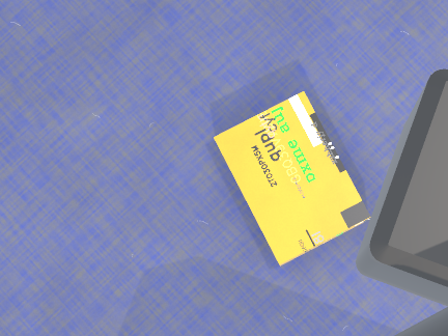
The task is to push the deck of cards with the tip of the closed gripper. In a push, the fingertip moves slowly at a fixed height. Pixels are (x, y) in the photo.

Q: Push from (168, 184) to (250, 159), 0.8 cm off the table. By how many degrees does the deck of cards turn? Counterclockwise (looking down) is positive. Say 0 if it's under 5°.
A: -19
